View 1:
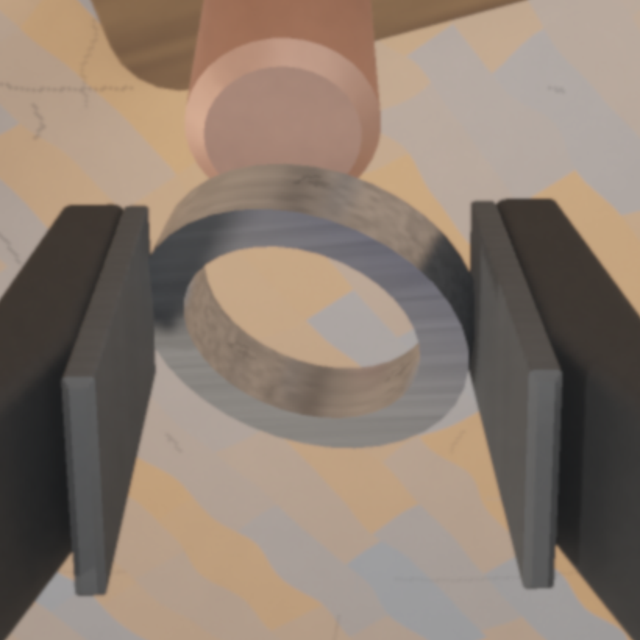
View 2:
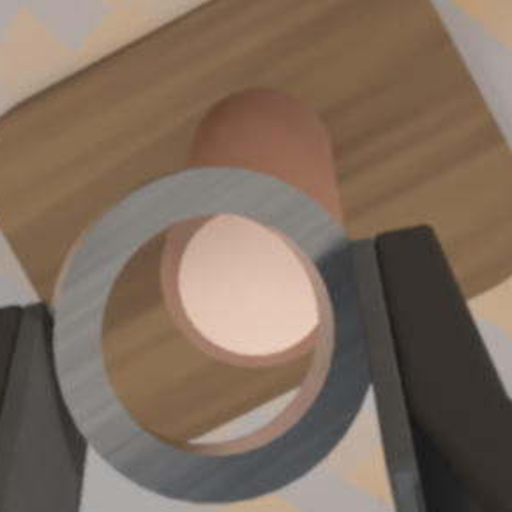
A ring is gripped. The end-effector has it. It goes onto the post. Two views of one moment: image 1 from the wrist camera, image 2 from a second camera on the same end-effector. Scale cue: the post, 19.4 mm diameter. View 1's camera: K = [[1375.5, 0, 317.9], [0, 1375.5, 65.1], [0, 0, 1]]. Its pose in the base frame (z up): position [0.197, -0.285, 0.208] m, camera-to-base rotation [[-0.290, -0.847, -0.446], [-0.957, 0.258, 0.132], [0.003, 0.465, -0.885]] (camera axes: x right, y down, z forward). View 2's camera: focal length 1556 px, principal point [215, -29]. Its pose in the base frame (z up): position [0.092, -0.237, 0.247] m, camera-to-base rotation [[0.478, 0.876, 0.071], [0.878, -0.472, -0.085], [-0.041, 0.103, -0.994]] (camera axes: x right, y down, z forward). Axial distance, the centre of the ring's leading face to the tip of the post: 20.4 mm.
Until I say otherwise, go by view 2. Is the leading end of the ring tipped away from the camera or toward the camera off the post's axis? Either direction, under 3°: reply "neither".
Away

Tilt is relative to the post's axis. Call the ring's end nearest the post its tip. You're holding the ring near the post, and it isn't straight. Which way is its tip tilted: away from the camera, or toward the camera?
away

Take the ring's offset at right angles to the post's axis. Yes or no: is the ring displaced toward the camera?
Yes

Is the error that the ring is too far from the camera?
No

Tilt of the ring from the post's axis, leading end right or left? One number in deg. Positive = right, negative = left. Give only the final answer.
-11

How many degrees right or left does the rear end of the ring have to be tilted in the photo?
11° left.

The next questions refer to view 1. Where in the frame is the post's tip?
[282, 136]

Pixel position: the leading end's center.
[317, 287]

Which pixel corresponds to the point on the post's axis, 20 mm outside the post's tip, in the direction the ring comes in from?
[277, 256]

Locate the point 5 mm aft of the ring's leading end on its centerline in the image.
[302, 330]

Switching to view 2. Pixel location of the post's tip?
[254, 281]

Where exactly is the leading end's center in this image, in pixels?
[207, 326]

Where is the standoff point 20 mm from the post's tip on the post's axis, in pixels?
[251, 349]

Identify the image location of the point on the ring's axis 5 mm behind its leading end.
[217, 332]

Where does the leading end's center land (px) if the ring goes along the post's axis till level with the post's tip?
[216, 260]

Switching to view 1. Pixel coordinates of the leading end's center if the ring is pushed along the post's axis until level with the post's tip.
[316, 161]
